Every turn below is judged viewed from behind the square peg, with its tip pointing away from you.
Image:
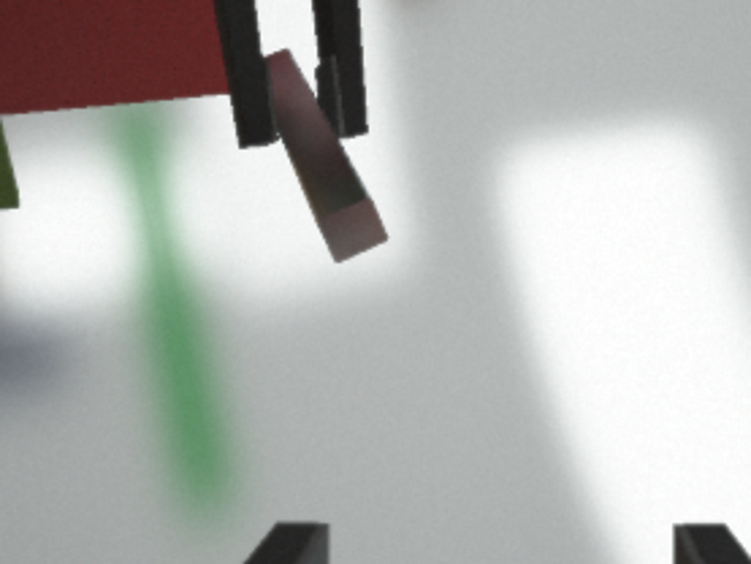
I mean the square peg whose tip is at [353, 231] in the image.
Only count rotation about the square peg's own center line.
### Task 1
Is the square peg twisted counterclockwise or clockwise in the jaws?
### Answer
clockwise
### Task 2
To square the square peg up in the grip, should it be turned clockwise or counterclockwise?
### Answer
counterclockwise
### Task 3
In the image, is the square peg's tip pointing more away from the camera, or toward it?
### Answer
toward
